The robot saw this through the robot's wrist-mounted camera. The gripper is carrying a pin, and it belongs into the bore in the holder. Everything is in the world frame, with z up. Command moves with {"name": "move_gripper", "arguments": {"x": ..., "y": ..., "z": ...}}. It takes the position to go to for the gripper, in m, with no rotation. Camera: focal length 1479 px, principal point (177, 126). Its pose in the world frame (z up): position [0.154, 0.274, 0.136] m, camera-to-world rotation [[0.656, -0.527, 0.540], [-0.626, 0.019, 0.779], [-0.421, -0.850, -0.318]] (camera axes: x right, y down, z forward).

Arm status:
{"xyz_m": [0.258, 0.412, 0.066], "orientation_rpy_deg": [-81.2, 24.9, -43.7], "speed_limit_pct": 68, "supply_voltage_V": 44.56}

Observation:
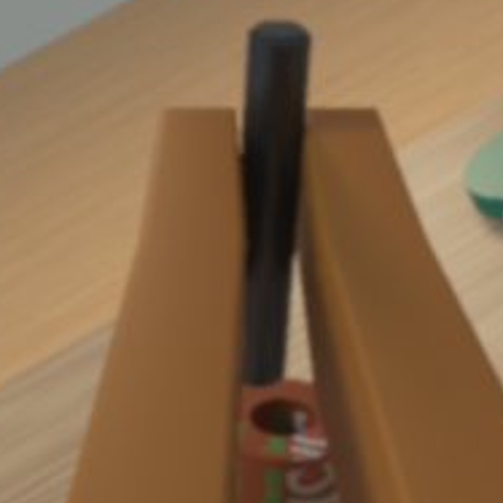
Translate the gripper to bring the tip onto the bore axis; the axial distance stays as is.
{"name": "move_gripper", "arguments": {"x": 0.260, "y": 0.410, "z": 0.065}}
